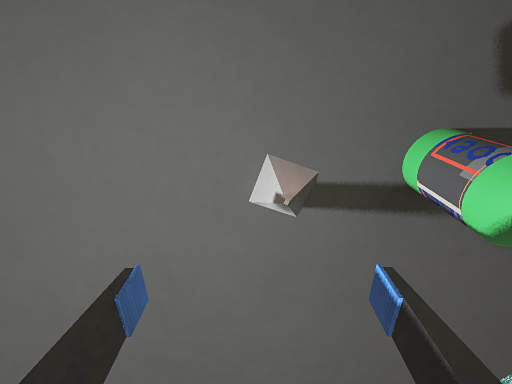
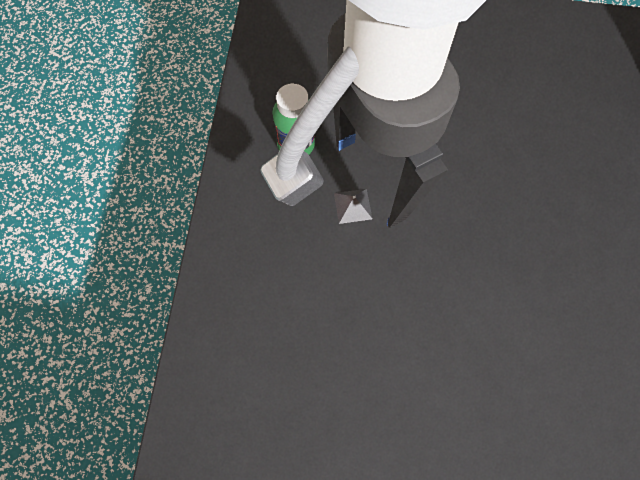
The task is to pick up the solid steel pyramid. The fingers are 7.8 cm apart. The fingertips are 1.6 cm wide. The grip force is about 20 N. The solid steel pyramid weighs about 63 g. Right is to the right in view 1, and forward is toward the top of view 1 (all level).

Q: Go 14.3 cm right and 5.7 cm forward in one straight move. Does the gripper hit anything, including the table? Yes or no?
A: Yes
